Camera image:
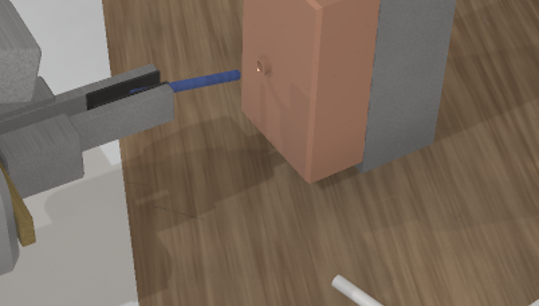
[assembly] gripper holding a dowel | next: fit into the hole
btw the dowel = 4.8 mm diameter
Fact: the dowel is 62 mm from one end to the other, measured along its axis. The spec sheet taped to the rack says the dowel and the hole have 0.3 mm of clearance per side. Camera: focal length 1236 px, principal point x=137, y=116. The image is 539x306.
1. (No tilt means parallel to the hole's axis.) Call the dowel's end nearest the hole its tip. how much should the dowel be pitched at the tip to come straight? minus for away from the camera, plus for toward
+18°
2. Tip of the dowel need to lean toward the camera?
Yes
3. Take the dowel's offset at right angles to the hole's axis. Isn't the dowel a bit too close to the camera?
No
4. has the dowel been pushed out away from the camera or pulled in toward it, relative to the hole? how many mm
pushed out away from the camera, 2.2 mm
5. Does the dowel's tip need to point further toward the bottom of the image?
No
